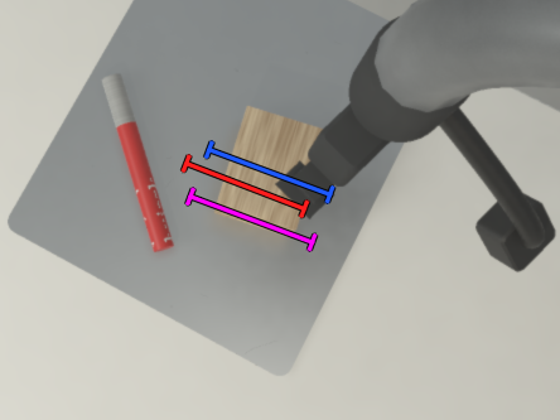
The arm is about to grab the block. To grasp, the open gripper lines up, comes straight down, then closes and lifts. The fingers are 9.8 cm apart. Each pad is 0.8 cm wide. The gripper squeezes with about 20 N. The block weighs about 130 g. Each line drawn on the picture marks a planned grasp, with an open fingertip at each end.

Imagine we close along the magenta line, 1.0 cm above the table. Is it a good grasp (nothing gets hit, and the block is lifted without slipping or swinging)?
Yes.
